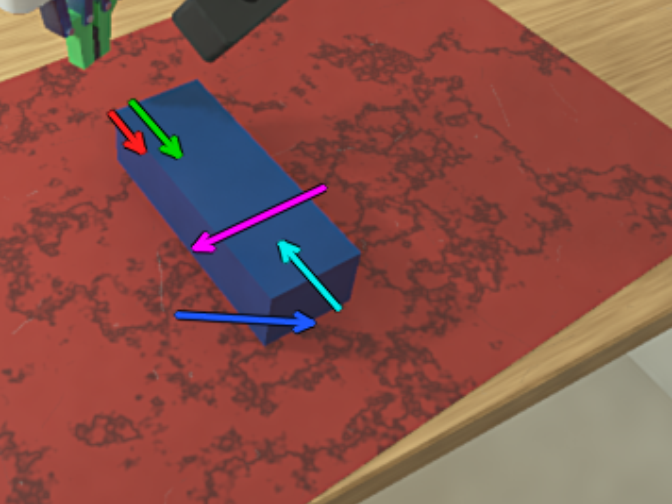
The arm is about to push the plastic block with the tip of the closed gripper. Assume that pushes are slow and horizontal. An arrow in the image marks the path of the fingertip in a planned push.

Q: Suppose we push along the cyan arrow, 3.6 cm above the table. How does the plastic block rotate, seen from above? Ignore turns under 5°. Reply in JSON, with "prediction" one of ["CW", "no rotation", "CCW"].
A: {"prediction": "no rotation"}
